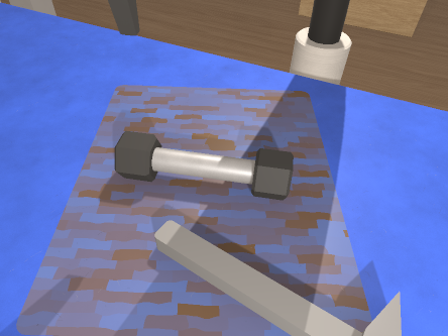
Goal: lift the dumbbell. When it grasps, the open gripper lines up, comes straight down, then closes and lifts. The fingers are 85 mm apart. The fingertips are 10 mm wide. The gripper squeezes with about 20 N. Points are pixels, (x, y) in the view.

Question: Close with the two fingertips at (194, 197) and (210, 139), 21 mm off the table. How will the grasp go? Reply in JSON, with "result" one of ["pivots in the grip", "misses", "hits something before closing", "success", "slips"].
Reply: {"result": "success"}
